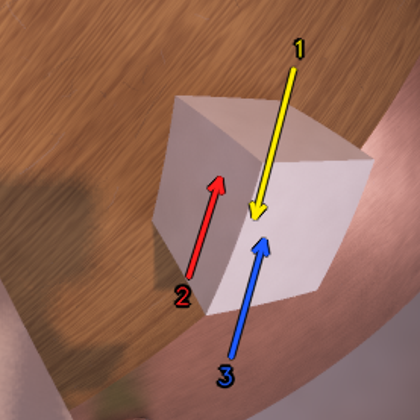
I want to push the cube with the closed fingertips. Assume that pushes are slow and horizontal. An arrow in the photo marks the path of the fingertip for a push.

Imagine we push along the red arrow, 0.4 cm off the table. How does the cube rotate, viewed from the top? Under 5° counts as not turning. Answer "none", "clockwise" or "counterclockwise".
none
